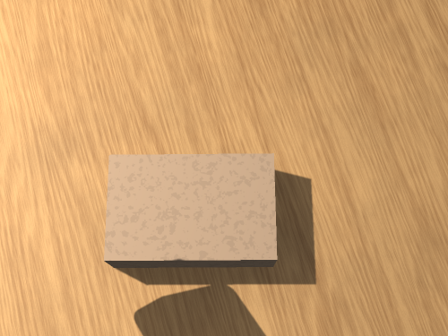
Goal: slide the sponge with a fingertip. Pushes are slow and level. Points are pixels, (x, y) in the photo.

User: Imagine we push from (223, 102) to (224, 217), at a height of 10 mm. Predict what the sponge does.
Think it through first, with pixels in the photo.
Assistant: In the photo, it goes mostly down.
The center of mass is at (192, 211).
The push's line passes right of the center of mass.
Pushing down, right of the center of mass, turns it clockwise.
Answer: It slides, and turns clockwise by about 30° (seen from above).
